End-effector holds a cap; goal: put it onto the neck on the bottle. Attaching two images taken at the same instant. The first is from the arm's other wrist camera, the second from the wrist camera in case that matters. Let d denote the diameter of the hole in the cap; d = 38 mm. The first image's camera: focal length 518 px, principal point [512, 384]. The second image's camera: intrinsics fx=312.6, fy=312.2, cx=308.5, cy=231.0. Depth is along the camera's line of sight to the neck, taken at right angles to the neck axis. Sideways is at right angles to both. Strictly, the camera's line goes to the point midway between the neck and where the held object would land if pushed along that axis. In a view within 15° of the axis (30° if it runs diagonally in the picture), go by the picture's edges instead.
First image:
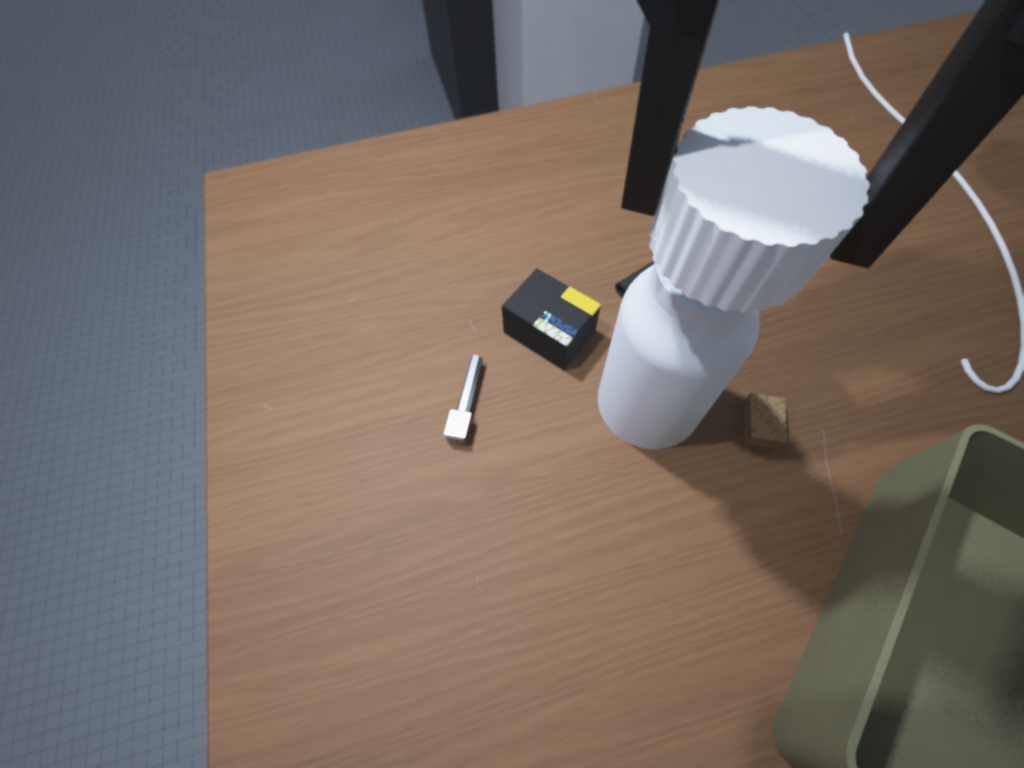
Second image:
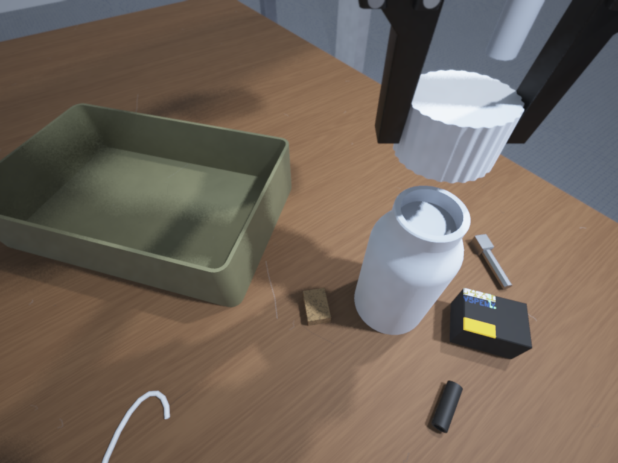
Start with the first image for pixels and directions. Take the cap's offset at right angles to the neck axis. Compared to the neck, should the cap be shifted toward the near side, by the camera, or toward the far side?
Toward the far side, 14.7 mm.
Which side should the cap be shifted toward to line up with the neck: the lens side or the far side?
the far side
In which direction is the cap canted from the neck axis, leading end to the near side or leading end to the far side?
Far side
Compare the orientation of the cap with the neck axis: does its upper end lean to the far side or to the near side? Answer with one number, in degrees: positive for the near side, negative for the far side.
2
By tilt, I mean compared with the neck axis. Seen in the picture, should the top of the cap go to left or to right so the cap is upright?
left
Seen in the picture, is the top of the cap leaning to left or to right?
right
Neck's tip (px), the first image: [712, 266]
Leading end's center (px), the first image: [729, 245]
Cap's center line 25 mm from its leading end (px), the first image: [768, 172]
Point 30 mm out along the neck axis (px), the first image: [746, 195]
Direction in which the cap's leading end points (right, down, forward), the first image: [0.02, 0.43, 0.90]
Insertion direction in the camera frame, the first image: [0.03, 0.46, 0.89]
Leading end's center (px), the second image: [442, 150]
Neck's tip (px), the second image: [431, 211]
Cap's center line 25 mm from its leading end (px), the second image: [461, 97]
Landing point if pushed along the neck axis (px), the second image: [425, 189]
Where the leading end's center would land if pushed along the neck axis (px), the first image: [702, 300]
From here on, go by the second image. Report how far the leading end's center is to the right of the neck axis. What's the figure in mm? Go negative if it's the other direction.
-6.9
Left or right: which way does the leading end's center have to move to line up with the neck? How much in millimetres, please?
Right, 6.9 mm
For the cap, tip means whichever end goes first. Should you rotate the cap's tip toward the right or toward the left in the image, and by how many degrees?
Toward the left, 2°
